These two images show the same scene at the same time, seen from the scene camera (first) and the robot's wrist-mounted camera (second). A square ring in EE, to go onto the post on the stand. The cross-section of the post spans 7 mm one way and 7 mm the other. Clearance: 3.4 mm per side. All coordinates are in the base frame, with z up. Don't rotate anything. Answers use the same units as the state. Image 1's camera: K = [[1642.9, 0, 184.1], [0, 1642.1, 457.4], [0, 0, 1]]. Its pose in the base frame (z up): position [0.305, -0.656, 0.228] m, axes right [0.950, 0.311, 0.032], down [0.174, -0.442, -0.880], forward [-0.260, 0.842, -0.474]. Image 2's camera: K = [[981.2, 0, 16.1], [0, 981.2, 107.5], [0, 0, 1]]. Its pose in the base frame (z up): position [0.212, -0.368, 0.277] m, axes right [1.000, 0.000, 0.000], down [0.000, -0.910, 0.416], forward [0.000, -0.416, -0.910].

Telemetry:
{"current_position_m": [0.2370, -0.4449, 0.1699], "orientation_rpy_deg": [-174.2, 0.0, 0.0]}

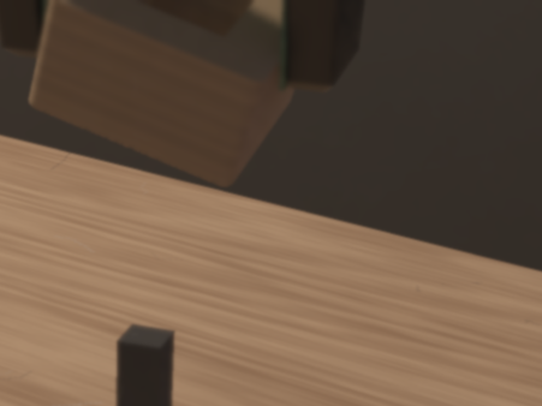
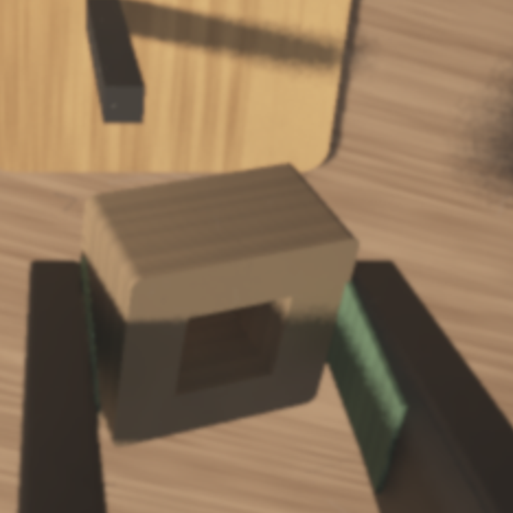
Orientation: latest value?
[-174.2, 0.0, 0.0]

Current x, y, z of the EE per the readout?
[0.2370, -0.4449, 0.1699]

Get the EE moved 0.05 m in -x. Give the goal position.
[0.1870, -0.4449, 0.1699]

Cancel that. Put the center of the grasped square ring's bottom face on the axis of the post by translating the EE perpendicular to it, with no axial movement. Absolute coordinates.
[0.2330, -0.4388, 0.1699]
